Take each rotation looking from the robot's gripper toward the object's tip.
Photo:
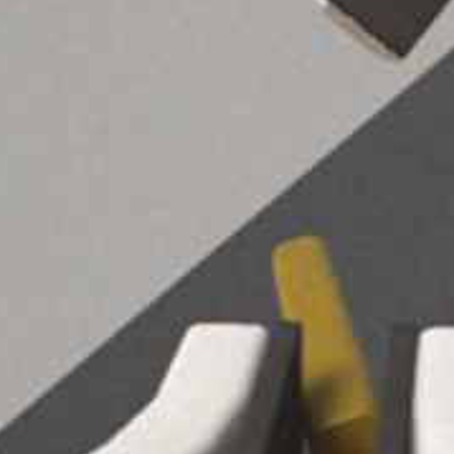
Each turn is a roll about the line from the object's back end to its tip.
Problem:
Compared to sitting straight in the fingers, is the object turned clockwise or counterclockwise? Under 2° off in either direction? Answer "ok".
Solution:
counterclockwise
